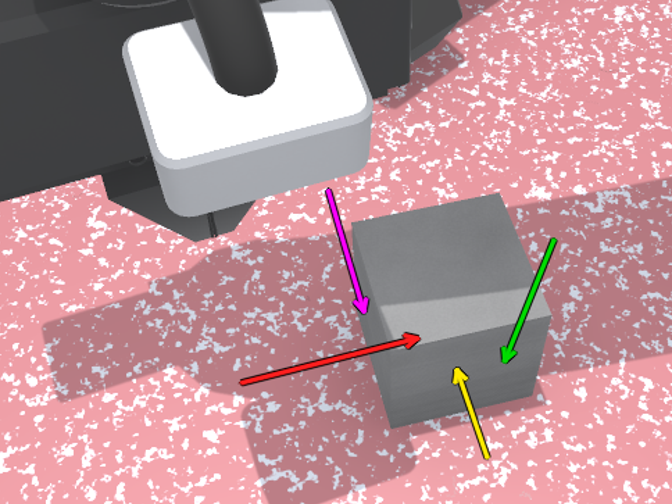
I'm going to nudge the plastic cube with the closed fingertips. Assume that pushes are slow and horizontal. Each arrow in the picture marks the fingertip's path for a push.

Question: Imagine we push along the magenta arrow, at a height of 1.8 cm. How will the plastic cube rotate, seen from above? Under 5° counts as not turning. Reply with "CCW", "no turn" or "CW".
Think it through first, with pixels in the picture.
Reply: The push goes from [328, 190] to [363, 311].
In the picture, it goes mostly down.
The center of mass is at [444, 311]. Projected to the push's height, it's at [443, 324].
The push's line passes left of the center of mass.
Pushing down, left of the center of mass, turns it counterclockwise.
Answer: CCW
